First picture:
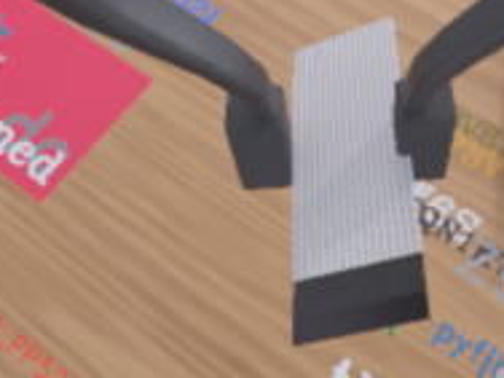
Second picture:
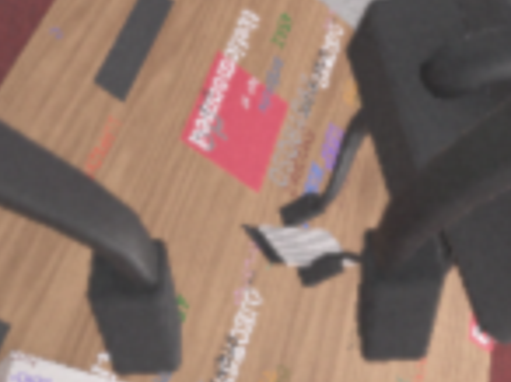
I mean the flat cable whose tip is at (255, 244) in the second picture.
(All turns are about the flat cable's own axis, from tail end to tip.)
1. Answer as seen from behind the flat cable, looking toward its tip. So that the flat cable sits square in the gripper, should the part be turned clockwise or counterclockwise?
Counterclockwise
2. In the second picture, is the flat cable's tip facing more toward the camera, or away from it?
Toward
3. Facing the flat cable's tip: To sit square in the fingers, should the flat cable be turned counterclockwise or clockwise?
Clockwise
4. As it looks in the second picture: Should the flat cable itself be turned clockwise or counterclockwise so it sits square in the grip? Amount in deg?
Clockwise, 23 degrees
